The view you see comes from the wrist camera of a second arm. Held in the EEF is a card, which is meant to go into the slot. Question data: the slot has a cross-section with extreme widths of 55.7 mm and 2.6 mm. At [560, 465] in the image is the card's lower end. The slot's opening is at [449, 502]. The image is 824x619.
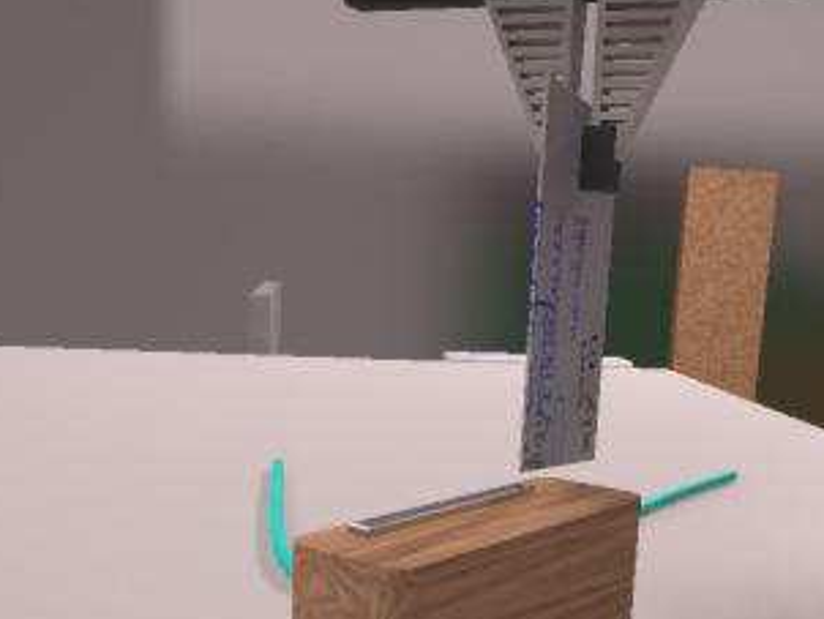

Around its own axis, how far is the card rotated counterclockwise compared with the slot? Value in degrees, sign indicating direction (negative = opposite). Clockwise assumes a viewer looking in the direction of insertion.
13
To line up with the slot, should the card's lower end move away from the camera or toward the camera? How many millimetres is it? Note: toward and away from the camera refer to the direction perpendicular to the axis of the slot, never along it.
Unclear from this view: somewhere between 37 mm toward and 26 mm toward. I'd look again from closer, or from another side.
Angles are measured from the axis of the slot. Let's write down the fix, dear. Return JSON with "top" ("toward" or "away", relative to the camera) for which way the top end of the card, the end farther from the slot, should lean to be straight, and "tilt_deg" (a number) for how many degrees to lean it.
{"top": "toward", "tilt_deg": 6}
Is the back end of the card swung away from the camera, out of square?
Yes
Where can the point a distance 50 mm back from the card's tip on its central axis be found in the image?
[575, 257]
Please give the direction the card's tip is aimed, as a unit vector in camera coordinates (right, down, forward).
[-0.06, 0.99, 0.11]
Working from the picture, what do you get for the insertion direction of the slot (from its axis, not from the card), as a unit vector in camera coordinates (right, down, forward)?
[-0.05, 0.98, 0.21]
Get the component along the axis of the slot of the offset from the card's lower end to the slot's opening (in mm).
3 mm
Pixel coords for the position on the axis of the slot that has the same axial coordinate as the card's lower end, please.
[450, 489]
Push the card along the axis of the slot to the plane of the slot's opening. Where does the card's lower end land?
[559, 477]
